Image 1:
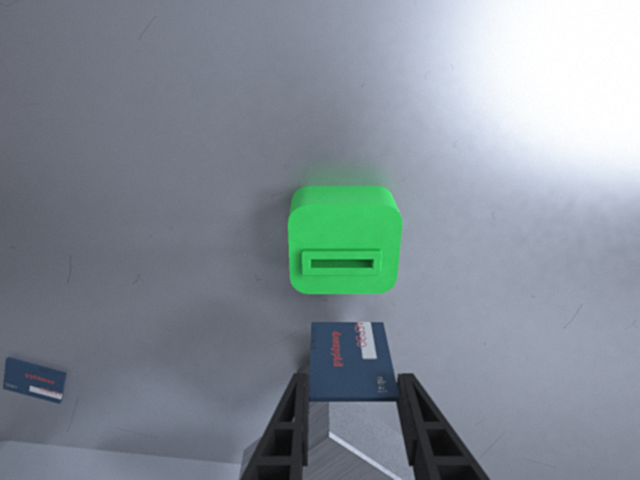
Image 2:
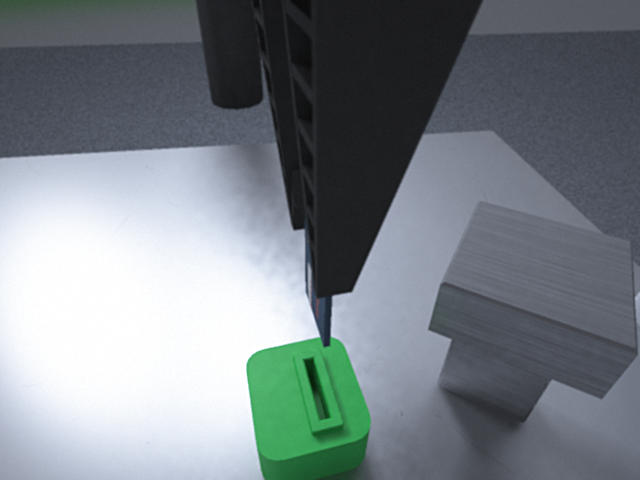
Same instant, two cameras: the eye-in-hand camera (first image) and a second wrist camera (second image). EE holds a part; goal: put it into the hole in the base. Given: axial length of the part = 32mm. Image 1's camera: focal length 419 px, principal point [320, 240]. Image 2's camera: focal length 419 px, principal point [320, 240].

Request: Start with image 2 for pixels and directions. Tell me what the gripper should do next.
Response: It's lined up and straight, so slide it straight in.
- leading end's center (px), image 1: [347, 324]
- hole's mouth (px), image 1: [341, 264]
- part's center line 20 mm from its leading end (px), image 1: [351, 367]
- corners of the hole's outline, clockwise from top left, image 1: [310, 260], [372, 260], [372, 268], [310, 268]
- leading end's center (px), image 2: [317, 317]
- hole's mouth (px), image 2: [316, 386]
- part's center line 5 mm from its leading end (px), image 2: [317, 306]
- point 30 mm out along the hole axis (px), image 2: [317, 337]
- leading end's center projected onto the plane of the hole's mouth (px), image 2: [316, 386]
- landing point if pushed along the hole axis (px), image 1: [341, 264]
